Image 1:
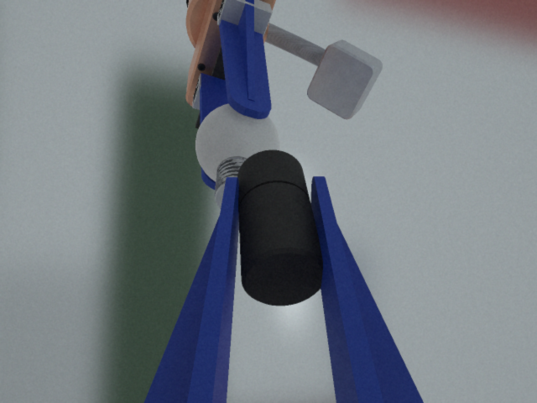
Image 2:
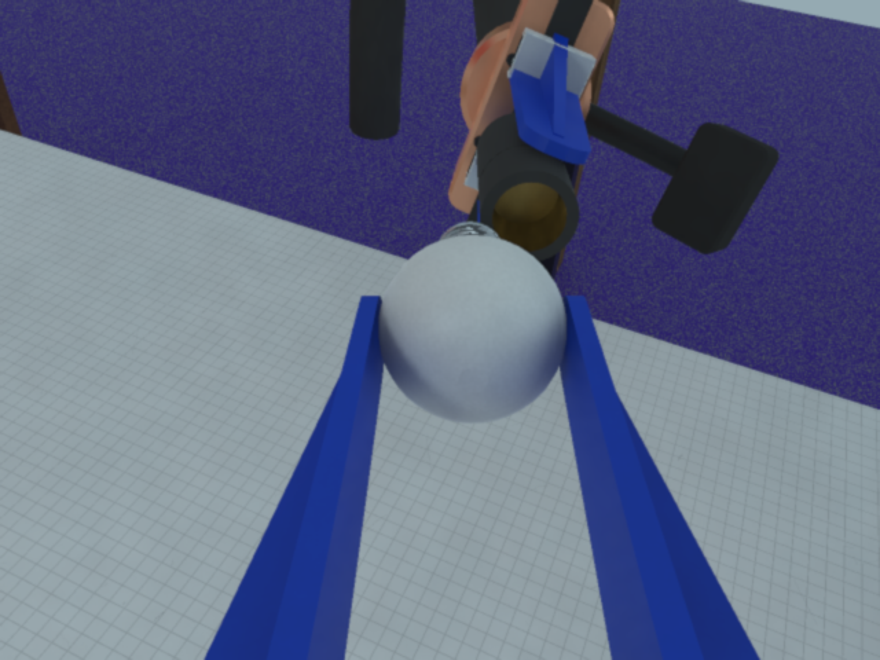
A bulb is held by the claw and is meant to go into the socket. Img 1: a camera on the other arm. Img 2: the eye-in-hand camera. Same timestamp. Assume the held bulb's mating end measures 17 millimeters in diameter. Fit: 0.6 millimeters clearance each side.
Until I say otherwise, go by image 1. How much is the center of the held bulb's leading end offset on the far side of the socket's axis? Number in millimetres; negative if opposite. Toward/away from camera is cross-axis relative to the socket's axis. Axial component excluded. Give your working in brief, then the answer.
Image 1: leading end at x=236, y=199, socket at x=270, y=178
Image 2: leading end at x=469, y=251, socket at x=529, y=217
Let g be the gap along the axis, d the offset away from image 1's camera, and s the offset to the right in image 1
s ≈ -13.3 mm
In image 1 it looks -6.1 mm out along the axis: 0.59 g - 0.8 d - 0.05 s = -6.1
In image 2 it looks -15.9 mm across the axis (right is positive): -0.8 d + 0.6 s = -15.9
Solving: g = 2.0 mm, d = 9.9 mm
Final answer: 9.9

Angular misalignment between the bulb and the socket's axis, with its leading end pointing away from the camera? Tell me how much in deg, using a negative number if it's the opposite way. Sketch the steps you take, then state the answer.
Leading end at x=236, y=199
50 mm back along its center line: x=238, y=133
If it were straight, that would be at x=234, y=132
The difference has a component of 1.8 px further from the camera
At about 1.88 px/mm, that's 1.8 / 1.88 = 1.0 mm
Its back end leans asin(1.0 / 50) = 1° that way, so its leading end points nearer to the camera
Final answer: -1

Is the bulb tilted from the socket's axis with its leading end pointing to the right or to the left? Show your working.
Leading end at x=236, y=199
50 mm back along its center line: x=238, y=133
If it were straight, that would be at x=234, y=132
The difference has a component of 4.3 px to the right
At about 2.15 px/mm, that's 4.3 / 2.15 = 2.0 mm
Its back end leans asin(2.0 / 50) = 2° that way, so its leading end points to the left
Final answer: Left

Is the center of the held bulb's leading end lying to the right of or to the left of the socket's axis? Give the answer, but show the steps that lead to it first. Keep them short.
Leading end at x=236, y=199, socket at x=270, y=178
Gap along the axis ≈ 1.9 mm
Pushed straight in, it lands at x=236, y=202
Its miss has a component of 35.9 px to the left
Scale that way ≈ 2.7 px/mm
Offset = 35.9 / 2.7 = 13.3 mm
Final answer: Left
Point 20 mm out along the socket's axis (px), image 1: x=266, y=148
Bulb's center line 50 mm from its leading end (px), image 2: x=472, y=357
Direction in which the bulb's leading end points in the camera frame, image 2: [0.02, -0.49, 0.87]
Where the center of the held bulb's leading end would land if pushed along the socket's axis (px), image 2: x=469, y=248

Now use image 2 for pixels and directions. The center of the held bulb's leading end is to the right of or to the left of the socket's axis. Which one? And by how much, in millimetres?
Left, 15.4 mm

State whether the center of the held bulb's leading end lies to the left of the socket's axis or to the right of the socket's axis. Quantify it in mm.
Left, 15.4 mm
